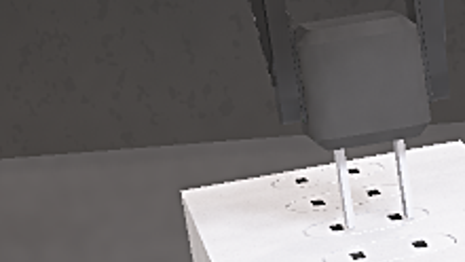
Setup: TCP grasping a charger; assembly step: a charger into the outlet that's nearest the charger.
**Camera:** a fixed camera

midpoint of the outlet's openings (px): (365, 222)
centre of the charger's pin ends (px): (380, 222)
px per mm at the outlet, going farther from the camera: 0.9

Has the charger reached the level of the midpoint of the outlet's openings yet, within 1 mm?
yes
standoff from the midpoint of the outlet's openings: 0 mm
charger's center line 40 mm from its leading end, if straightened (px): (349, 36)
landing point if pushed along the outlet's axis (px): (380, 224)

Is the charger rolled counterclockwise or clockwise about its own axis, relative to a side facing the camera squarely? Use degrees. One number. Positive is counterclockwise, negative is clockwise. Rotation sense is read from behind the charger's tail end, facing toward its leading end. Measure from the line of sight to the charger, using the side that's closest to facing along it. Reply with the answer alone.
6.6

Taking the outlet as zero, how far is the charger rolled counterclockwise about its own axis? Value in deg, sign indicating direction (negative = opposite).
0.0

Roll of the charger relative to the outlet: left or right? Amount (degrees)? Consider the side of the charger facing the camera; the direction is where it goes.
0.0°

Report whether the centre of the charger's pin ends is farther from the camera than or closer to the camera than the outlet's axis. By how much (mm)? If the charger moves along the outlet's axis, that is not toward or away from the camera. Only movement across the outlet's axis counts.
Hard to tell from this view: probably between 10 mm closer and 1 mm farther. A closer look or another angle would help.

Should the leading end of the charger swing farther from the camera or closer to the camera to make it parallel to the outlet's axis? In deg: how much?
farther, 1.8°
